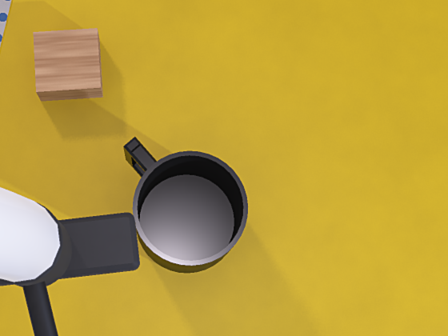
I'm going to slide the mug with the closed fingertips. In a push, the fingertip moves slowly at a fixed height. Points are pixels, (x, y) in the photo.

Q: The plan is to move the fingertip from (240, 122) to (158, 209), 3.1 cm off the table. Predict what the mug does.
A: It slides, and turns counterclockwise by about 50° (seen from above).
